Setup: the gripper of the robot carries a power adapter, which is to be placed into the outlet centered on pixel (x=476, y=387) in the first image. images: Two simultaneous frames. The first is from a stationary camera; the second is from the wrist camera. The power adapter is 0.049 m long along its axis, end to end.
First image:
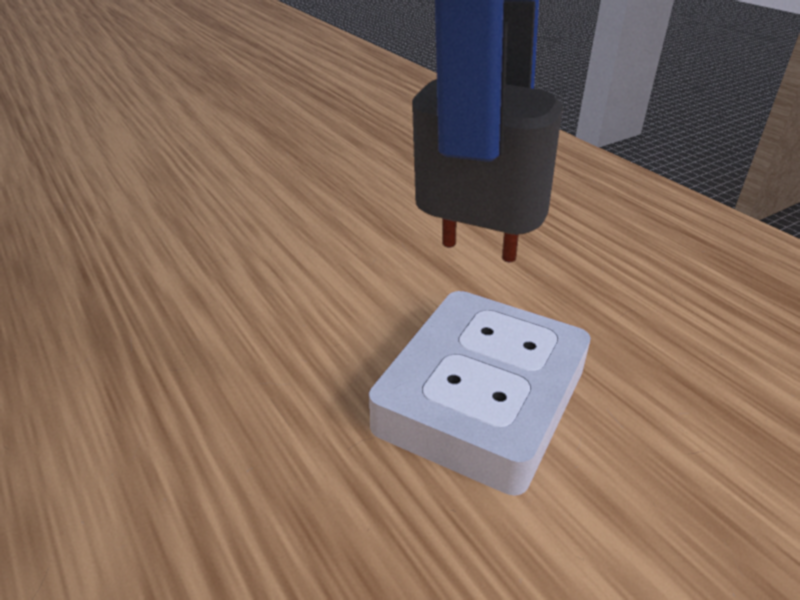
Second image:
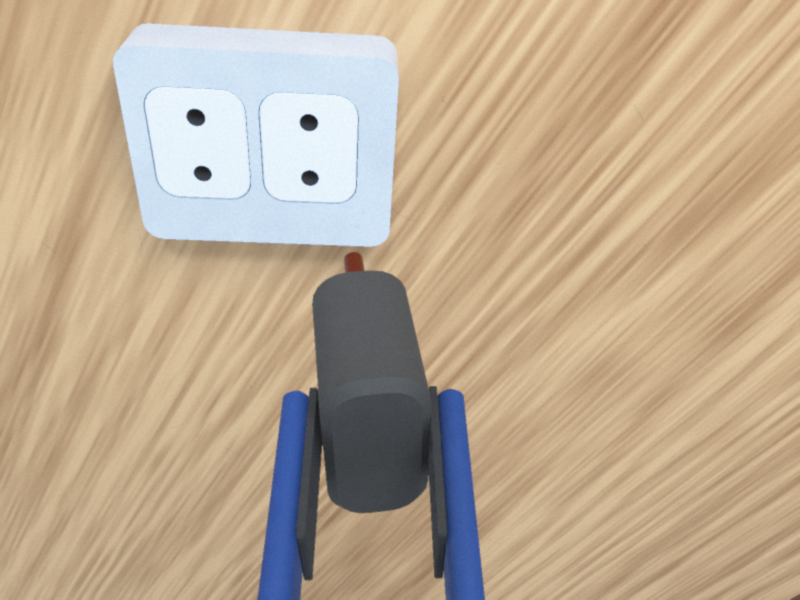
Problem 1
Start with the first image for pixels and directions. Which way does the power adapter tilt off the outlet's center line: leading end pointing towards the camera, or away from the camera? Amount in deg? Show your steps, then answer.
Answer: Leading end at (478, 251)
30 mm back along its center line: (482, 164)
If it were straight, that would be at (487, 159)
The difference has a component of 5.0 px towards the camera
At about 1.57 px/mm, that's 5.0 / 1.57 = 3.2 mm
Its back end leans asin(3.2 / 30) = 6° that way, so its leading end points away from the camera
Answer: away, 6°
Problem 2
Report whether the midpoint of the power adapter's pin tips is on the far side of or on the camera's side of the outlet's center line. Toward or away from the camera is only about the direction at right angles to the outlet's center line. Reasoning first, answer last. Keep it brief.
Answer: The first image: leading end at (478, 251), outlet at (476, 387)
The second image: leading end at (354, 291), outlet at (309, 151)
Let g be the gap along the axis, d the offset away from the first image's camera, and s the offset to the right in the first image
s ≈ -4.3 mm
In the first image it looks 40.5 mm out along the axis: 0.72 g + 0.7 d + 0.01 s = 40.5
In the second image it looks 15.5 mm across the axis (right is positive): -0.88 d - 0.47 s = 15.5
Solving: g = 71.2 mm, d = -15.3 mm
Answer: camera's side
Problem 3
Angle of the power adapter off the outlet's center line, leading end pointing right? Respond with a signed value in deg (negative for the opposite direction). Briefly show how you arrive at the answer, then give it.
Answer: Leading end at (478, 251)
30 mm back along its center line: (482, 164)
If it were straight, that would be at (487, 159)
The difference has a component of 4.4 px left
At about 3.71 px/mm, that's 4.4 / 3.71 = 1.2 mm
Its back end leans asin(1.2 / 30) = 2° that way, so its leading end points right
Answer: 2
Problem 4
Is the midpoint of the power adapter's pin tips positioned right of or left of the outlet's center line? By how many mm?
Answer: left, 4.3 mm
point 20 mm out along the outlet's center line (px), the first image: (481, 348)
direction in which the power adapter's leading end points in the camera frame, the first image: [0.06, 0.73, 0.68]
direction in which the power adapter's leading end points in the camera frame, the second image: [-0.14, -0.63, 0.77]
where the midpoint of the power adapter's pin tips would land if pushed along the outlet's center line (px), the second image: (360, 150)
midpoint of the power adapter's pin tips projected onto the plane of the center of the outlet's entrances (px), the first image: (461, 415)
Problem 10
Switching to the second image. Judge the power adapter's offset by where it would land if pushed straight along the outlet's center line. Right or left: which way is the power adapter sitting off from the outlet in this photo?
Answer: right
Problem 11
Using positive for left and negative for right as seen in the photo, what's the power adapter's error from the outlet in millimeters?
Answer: -15.7 mm
